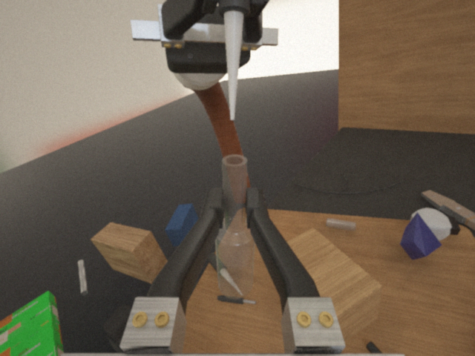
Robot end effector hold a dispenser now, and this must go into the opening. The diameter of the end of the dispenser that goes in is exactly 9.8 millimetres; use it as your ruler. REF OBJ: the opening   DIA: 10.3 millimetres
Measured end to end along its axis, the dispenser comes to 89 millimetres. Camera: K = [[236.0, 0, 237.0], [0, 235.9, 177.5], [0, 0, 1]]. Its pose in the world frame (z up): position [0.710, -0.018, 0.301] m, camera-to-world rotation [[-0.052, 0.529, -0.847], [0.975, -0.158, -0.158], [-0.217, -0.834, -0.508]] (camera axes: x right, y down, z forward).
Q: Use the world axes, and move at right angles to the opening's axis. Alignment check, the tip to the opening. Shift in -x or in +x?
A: +x

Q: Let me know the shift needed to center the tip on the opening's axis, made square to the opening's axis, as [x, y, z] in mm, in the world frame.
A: [4.7, 1.4, -0.3]

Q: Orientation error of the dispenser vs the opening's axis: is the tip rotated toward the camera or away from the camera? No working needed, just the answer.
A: toward

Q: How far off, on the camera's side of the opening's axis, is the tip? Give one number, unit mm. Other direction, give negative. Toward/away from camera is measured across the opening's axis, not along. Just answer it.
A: -4.8

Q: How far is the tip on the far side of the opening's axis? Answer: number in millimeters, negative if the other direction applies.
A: 4.8

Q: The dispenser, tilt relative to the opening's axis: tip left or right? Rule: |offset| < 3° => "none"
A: none

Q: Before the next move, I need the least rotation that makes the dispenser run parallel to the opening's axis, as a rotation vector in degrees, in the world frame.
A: [0, 17, -4]

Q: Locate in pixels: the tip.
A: (232, 119)

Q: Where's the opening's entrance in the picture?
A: (234, 160)

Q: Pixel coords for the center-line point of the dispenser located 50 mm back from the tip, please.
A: (233, 17)

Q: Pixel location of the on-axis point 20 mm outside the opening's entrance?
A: (234, 127)

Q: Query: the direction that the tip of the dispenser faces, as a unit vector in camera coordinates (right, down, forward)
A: [-0.02, 0.97, 0.25]

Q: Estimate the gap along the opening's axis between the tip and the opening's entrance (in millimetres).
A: 22.9 mm

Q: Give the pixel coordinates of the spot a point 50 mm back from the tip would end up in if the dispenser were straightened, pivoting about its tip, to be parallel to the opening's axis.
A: (230, 9)

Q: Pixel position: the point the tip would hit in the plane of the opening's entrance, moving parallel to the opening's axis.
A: (232, 156)

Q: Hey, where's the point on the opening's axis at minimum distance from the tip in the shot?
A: (234, 122)
